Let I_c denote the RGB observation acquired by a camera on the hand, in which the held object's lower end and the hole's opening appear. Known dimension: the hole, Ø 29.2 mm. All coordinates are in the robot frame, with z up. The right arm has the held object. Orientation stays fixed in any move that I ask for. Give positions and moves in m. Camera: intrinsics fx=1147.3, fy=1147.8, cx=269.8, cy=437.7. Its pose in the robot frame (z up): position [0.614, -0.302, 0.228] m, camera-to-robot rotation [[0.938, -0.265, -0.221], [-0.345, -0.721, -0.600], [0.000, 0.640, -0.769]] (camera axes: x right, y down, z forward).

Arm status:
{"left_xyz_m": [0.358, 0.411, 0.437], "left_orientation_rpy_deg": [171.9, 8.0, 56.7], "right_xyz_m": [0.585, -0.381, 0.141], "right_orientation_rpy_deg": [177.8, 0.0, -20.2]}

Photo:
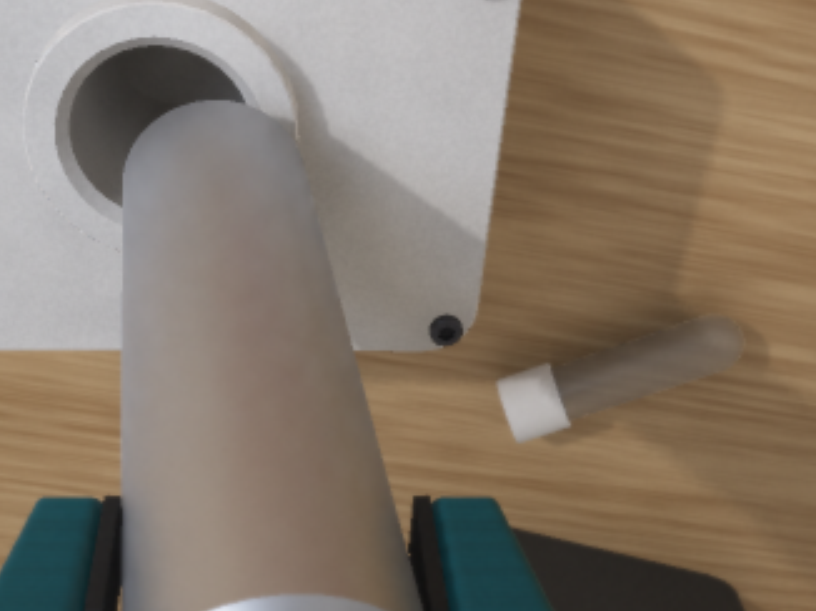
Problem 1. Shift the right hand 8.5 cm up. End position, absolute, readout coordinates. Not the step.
[0.585, -0.381, 0.226]
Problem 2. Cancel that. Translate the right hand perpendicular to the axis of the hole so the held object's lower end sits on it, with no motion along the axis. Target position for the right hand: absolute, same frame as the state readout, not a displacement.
[0.579, -0.374, 0.141]
